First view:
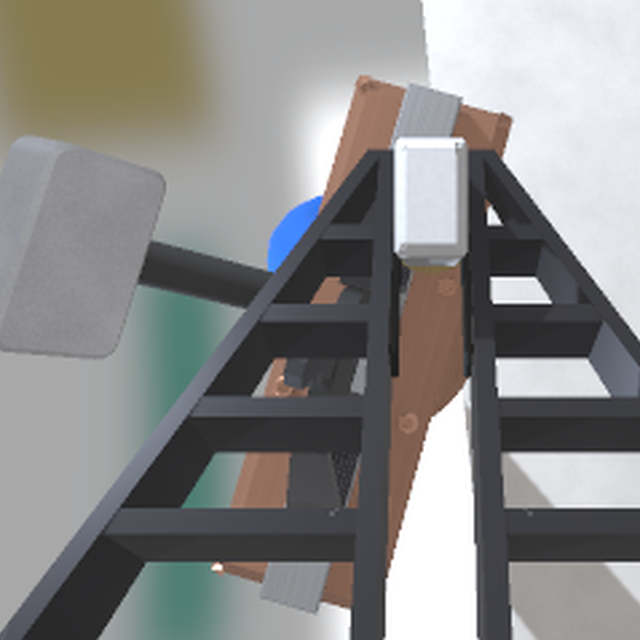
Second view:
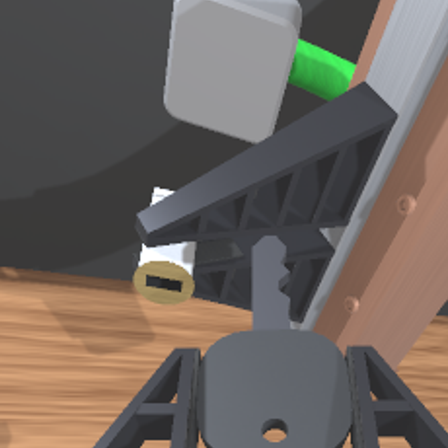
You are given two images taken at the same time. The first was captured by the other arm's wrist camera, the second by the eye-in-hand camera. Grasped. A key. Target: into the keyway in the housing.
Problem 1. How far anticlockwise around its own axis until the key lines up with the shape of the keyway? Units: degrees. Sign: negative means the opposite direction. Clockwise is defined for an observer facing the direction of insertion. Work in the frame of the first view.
-16
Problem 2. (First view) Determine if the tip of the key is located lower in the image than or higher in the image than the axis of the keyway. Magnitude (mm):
lower, 18.7 mm
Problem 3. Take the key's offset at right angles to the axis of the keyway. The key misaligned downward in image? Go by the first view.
Yes
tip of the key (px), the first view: [294, 367]
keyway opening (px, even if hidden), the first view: [431, 224]
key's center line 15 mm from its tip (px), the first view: [318, 360]
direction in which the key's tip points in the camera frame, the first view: [-0.06, -0.14, -0.99]
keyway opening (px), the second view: [164, 283]
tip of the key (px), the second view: [270, 240]
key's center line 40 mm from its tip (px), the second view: [274, 422]
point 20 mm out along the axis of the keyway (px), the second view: [152, 356]
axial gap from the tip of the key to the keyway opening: 1.6 mm
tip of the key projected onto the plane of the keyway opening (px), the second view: [270, 235]
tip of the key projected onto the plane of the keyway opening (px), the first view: [292, 368]
